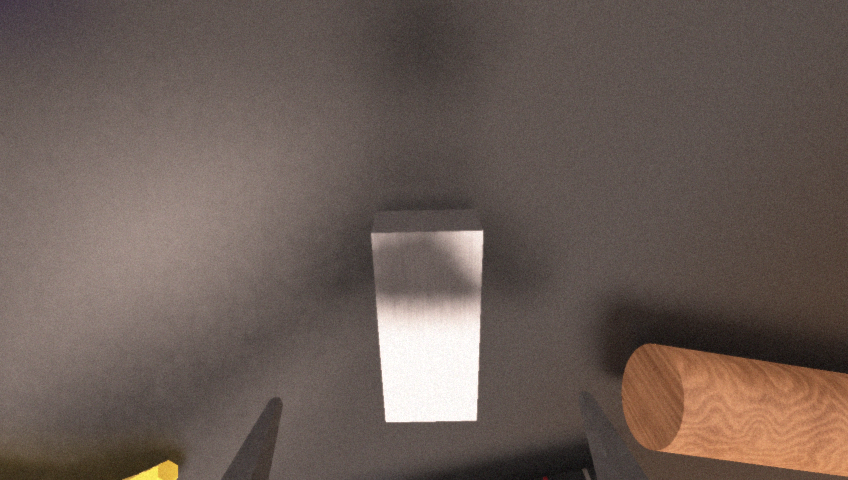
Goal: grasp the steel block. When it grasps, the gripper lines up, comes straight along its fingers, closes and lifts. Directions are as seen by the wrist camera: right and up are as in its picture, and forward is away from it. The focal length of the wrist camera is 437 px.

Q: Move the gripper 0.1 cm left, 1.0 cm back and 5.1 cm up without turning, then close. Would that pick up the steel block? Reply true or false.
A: false
